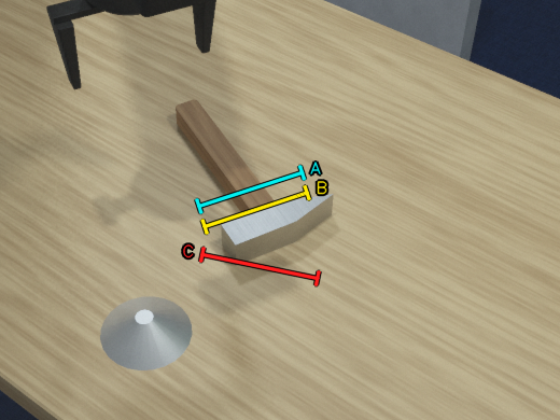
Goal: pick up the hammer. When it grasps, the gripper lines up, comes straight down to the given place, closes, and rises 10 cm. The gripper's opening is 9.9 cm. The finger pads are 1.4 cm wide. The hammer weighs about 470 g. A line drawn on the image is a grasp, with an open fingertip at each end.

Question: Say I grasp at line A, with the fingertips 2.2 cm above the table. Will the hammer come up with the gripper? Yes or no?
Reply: No
